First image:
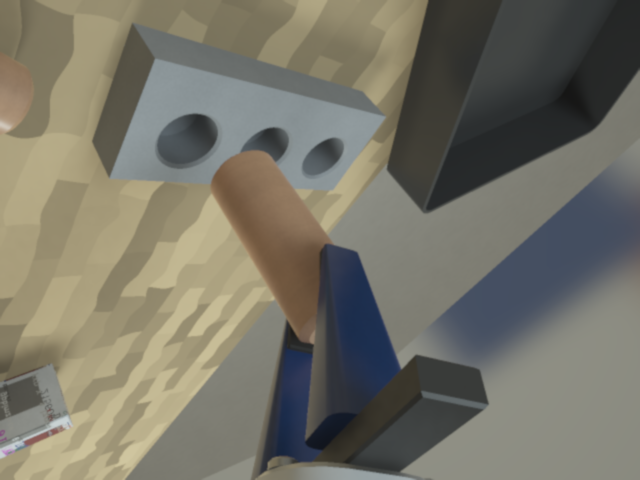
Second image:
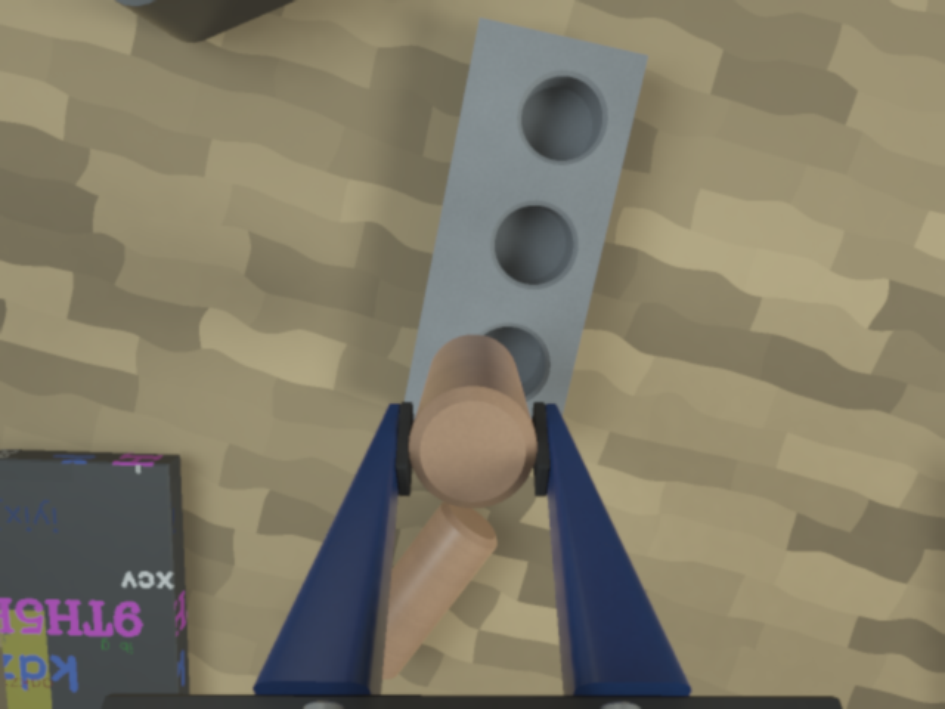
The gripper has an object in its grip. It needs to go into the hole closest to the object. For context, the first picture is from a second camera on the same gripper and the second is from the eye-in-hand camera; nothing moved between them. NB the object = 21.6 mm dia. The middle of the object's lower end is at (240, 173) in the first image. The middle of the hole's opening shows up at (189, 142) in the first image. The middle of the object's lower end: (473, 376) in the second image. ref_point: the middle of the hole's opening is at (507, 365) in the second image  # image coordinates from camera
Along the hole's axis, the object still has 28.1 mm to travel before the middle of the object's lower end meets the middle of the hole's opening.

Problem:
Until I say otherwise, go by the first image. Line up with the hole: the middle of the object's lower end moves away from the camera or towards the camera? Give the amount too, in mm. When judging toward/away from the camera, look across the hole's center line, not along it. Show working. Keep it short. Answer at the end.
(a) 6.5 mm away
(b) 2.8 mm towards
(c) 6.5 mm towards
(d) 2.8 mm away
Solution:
Leading end at (240, 173), hole at (189, 142)
Gap along the axis ≈ 28.1 mm
Pushed straight in, it lands at (203, 117)
Its miss has a component of 14.0 px towards the camera
Scale that way ≈ 2.17 px/mm
Offset = 14.0 / 2.17 = 6.5 mm
Answer: a

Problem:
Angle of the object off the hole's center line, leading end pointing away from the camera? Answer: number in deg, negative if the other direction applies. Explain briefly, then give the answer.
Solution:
Leading end at (240, 173)
30 mm back along its center line: (287, 244)
If it were straight, that would be at (287, 244)
The difference has a component of 0.5 px towards the camera
At about 1.68 px/mm, that's 0.5 / 1.68 = 0.3 mm
Its tail end leans asin(0.3 / 30) = 1° that way, so its leading end points away from the camera
Answer: 1

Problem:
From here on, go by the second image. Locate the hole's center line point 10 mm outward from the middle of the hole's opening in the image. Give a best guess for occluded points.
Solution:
(509, 372)

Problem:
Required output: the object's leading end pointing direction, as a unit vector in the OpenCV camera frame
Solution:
[0.00, -0.19, 0.98]

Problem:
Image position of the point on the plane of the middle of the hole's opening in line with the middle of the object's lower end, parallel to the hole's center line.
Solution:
(472, 355)

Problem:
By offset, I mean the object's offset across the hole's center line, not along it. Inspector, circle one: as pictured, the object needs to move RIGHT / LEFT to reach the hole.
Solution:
Right

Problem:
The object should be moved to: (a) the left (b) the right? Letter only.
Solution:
b
